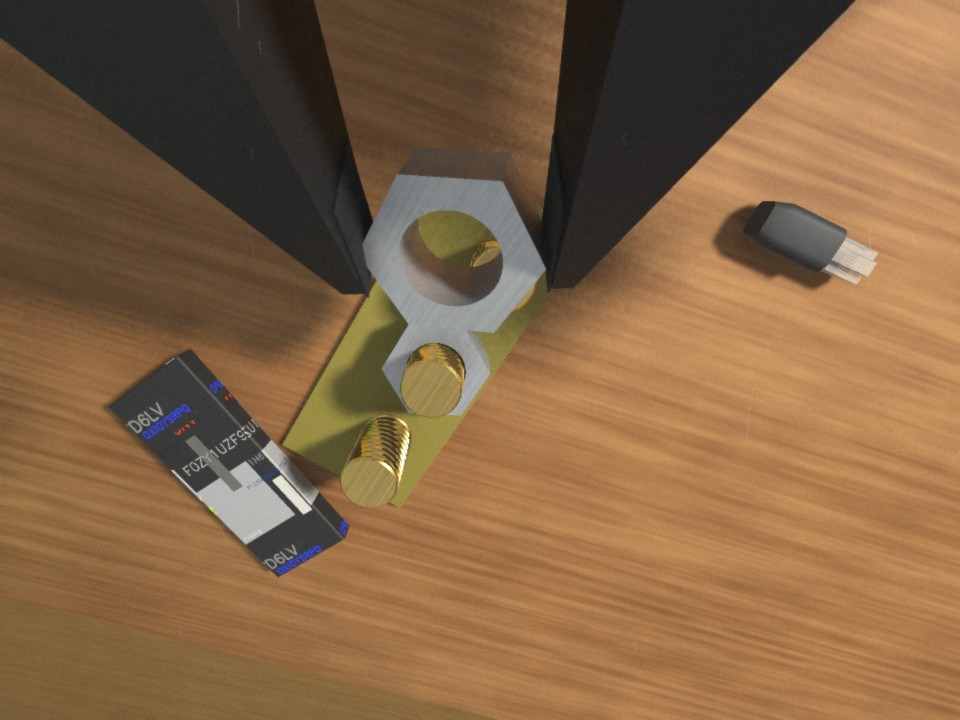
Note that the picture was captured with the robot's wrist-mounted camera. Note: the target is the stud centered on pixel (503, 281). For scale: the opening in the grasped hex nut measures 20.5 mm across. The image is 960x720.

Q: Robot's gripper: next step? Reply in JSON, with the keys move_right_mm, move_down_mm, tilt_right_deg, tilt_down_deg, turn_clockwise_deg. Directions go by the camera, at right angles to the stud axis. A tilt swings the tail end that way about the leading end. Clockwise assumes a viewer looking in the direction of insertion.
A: {"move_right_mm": 10.1, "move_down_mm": 16.9, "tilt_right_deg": 7, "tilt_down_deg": -20, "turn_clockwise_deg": 0}
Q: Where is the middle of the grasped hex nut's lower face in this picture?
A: x=463, y=225
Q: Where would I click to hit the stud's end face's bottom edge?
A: x=502, y=312
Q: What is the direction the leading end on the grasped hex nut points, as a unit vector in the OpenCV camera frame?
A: [0.13, -0.62, 0.77]
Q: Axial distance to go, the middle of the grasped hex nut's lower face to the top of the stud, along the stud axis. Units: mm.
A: Hard to tell from nearly end-on: about 24 to 39 mm. A side view would settle it.
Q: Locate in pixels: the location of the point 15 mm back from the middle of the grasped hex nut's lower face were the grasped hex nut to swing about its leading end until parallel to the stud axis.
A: x=460, y=230
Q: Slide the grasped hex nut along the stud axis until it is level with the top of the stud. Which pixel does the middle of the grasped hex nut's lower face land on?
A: x=467, y=219
